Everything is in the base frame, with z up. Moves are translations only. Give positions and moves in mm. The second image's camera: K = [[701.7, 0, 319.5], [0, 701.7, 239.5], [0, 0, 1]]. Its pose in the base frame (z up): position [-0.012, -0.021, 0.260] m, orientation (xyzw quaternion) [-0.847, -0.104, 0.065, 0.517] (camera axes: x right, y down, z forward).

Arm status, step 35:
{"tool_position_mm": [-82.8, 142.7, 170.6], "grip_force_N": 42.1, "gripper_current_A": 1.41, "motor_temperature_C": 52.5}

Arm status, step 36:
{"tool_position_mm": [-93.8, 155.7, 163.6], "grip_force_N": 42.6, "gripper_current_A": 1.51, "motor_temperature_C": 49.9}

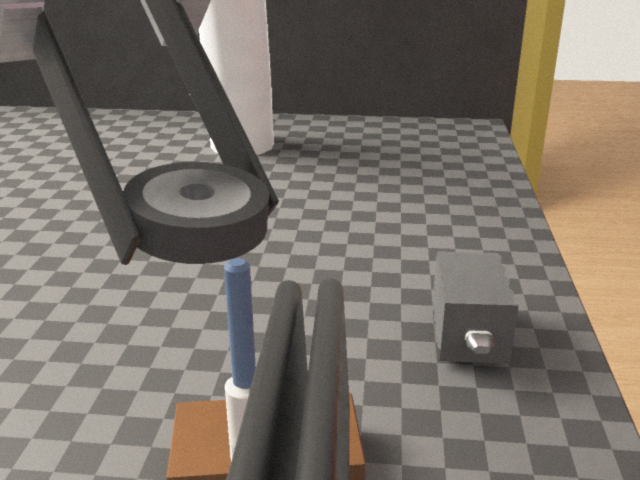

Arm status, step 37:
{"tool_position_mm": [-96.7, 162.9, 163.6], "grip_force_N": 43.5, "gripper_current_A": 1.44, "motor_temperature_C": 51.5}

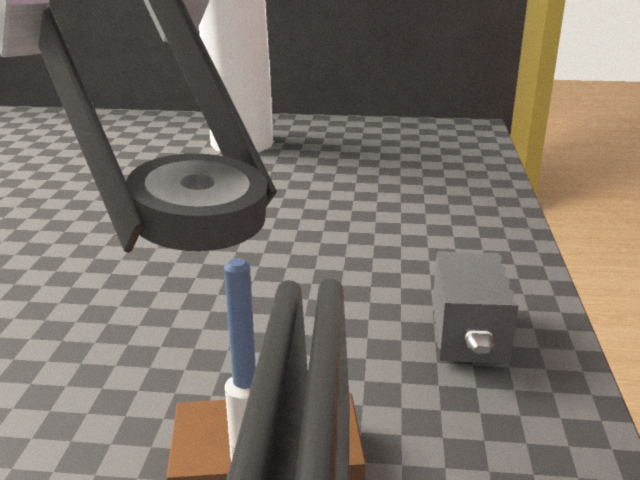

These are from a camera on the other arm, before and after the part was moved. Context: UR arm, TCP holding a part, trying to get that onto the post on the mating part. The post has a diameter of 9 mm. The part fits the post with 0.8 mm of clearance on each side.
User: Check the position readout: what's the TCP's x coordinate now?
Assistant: -96.7
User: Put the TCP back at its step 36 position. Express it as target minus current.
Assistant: [2.9, -7.2, 0.0]
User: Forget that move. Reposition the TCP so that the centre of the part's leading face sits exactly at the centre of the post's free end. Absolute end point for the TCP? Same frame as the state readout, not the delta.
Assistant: [-88.9, 174.1, 142.2]
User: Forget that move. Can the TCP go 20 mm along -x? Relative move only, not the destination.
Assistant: [-20.0, 0.0, 0.0]
